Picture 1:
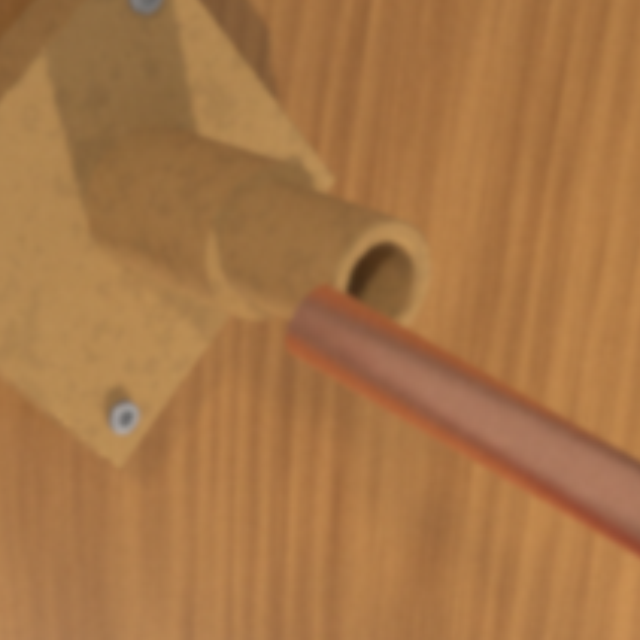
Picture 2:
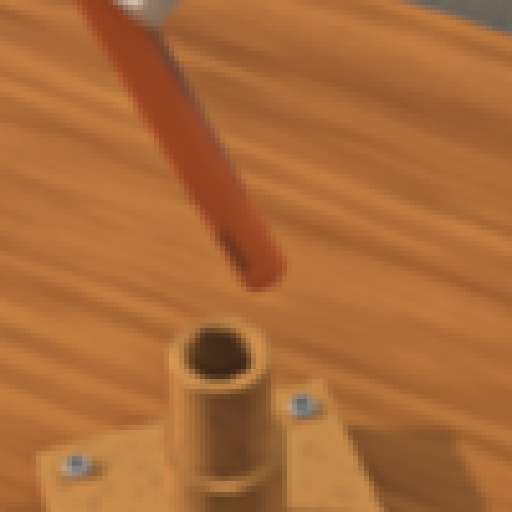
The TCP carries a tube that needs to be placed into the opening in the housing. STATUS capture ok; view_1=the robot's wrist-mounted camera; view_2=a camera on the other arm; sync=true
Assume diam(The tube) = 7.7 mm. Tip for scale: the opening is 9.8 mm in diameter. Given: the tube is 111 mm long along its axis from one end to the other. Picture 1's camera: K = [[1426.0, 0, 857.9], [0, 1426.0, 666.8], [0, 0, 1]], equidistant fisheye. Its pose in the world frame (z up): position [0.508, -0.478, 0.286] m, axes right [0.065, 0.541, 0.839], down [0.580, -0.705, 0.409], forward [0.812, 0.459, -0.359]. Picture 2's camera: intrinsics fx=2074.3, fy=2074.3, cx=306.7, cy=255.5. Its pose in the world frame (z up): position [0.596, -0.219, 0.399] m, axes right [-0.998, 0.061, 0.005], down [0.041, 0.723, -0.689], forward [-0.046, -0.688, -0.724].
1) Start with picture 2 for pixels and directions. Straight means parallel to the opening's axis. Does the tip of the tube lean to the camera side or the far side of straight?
It leans to the far side, by 6°.
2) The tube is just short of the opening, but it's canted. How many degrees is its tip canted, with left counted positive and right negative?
-18°
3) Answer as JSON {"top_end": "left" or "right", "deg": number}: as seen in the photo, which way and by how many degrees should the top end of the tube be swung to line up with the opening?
{"top_end": "right", "deg": 18}
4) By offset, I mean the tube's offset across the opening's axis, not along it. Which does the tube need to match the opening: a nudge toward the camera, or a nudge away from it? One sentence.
It needs a nudge toward the camera.
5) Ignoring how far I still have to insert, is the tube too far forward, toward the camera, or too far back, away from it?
It's too far back.
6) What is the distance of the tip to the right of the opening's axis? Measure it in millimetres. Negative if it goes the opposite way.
+6.1
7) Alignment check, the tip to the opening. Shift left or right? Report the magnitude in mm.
Left, 6.1 mm
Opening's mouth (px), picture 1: (383, 285)
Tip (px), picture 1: (311, 319)
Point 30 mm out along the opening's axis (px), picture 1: (594, 370)
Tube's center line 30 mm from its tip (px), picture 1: (561, 463)
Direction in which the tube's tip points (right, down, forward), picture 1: [-0.86, -0.50, 0.04]
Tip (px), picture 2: (261, 269)
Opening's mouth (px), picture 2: (220, 352)
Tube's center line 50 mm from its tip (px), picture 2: (132, 44)
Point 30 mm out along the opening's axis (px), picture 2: (215, 202)
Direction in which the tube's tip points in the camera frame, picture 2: [0.31, 0.57, 0.76]
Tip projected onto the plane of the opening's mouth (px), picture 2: (261, 289)
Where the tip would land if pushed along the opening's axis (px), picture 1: (284, 308)
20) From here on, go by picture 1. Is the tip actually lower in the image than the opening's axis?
Yes
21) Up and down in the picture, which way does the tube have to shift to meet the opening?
Up
